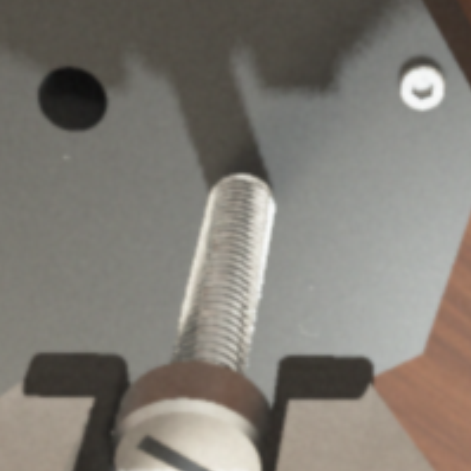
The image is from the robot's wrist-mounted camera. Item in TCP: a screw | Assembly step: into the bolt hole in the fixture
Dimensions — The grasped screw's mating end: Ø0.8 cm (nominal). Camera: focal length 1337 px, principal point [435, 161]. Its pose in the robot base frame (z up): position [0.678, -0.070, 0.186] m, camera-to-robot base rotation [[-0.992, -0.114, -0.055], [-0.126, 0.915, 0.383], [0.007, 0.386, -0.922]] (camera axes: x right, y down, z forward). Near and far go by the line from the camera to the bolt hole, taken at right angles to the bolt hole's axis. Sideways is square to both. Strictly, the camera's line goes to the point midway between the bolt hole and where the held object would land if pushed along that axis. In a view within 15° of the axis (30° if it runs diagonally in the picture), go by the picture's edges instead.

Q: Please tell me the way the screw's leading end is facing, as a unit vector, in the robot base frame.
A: [0.03, -0.13, -0.99]
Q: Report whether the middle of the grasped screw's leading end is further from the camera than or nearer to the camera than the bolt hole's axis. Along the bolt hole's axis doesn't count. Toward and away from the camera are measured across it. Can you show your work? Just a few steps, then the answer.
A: Leading end at [242, 199], bolt hole at [72, 99]
Gap along the axis ≈ 0.6 mm
Pushed straight in, it lands at [243, 197]
Its miss has a component of 16.5 px further from the camera
Scale that way ≈ 7.39 px/mm
Offset = 16.5 / 7.39 = 2.2 mm
Answer: further
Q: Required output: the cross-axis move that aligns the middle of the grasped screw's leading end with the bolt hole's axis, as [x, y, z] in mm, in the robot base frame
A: [21.4, -10.5, 0.0]
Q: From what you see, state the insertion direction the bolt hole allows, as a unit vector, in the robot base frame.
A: [0.00, 0.00, -1.00]
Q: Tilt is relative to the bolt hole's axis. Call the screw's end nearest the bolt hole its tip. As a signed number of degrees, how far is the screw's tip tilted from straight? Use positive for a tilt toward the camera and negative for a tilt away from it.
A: +6°
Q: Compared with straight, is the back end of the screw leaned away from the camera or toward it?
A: Away from the camera
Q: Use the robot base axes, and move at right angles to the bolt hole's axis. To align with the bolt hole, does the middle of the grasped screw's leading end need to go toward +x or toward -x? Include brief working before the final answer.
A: Move to the right ≈ -23.8 mm, along [-0.94, 0.35, 0.00]
Move further from the camera ≈ -2.2 mm, along [0.35, 0.94, 0.00]
x: -23.8 × -0.94 + -2.2 × 0.35 = 21.6 mm
Answer: +x
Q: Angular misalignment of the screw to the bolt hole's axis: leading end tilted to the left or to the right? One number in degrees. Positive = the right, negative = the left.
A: -4
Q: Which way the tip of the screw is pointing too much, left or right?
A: It points too much to the left.
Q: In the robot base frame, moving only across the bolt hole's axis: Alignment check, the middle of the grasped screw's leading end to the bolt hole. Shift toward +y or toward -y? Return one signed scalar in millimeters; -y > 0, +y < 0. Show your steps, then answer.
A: Move to the right ≈ -23.8 mm, along [-0.94, 0.35, 0.00]
Move further from the camera ≈ -2.2 mm, along [0.35, 0.94, 0.00]
y: -23.8 × 0.35 + -2.2 × 0.94 = -10.4 mm
Answer: 10.4
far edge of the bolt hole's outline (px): [59, 128]
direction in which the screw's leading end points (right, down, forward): [-0.02, -0.50, 0.86]
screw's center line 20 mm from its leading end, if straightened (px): [219, 274]
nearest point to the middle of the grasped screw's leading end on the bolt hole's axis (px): [71, 101]
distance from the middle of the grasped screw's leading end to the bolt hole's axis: 23.9 mm
